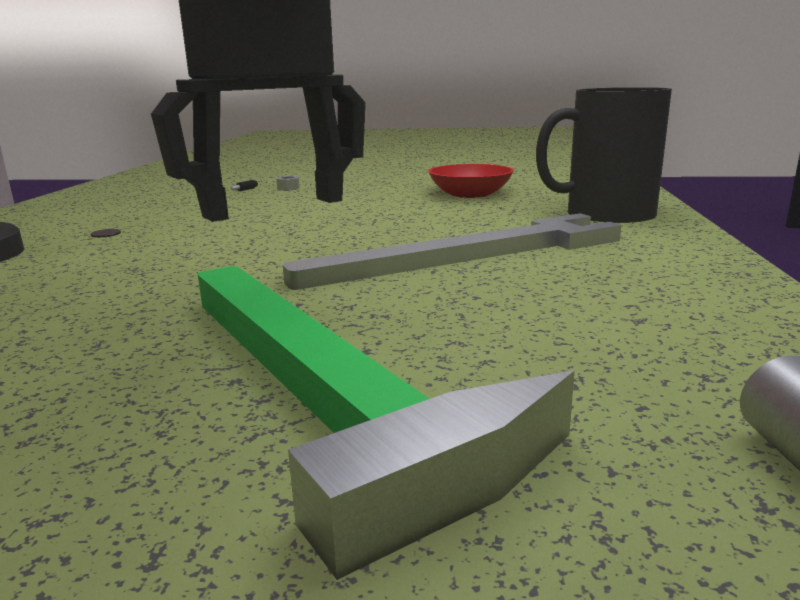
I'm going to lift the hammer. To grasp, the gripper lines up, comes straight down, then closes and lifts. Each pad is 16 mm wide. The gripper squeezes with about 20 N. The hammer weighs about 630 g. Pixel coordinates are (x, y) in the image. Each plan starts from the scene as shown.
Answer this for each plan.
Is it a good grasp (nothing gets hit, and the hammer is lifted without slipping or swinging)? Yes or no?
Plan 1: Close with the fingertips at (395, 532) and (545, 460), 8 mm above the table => No
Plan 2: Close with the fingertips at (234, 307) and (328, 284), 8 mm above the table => No
